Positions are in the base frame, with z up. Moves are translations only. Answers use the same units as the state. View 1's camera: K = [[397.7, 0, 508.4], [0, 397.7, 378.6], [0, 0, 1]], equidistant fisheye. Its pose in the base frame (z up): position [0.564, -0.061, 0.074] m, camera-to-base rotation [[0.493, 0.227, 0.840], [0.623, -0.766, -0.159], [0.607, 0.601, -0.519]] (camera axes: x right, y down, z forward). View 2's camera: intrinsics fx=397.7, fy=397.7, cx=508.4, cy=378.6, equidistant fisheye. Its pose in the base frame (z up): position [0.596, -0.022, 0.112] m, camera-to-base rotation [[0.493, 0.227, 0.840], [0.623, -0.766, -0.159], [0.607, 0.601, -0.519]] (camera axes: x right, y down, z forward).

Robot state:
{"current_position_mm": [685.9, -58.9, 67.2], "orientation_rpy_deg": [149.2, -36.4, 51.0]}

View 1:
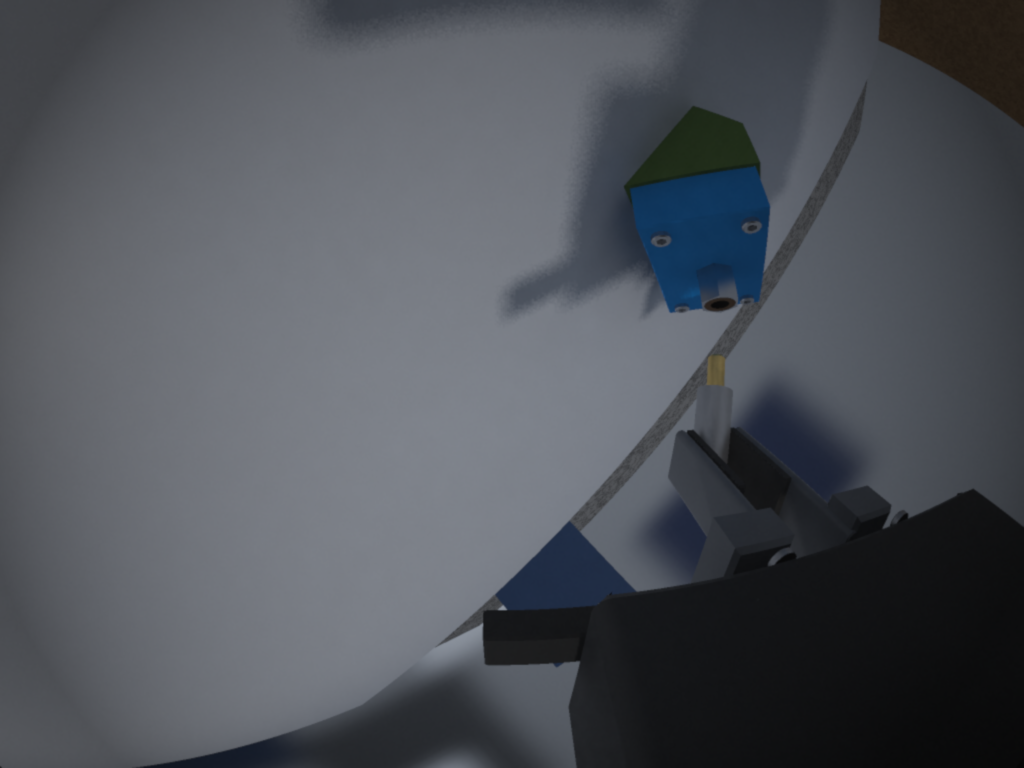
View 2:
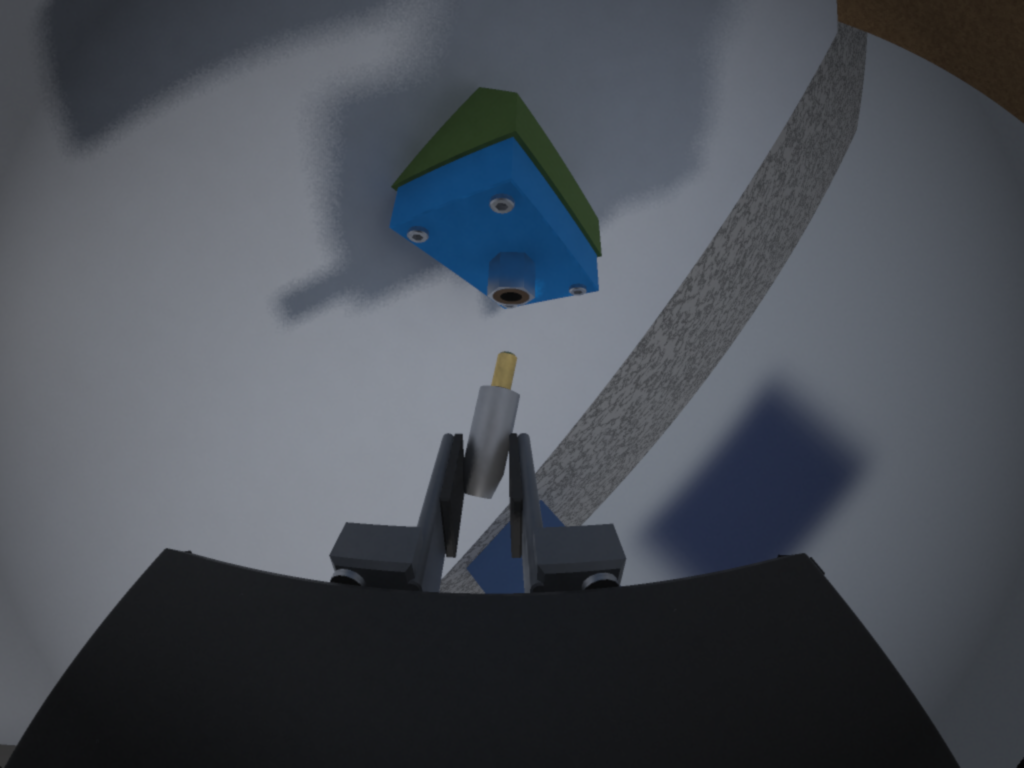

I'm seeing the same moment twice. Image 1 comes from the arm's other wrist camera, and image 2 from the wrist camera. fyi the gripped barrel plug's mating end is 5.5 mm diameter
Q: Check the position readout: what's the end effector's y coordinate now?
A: -58.9
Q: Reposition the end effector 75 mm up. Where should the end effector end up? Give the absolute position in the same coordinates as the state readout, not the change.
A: [685.9, -58.9, 142.2]
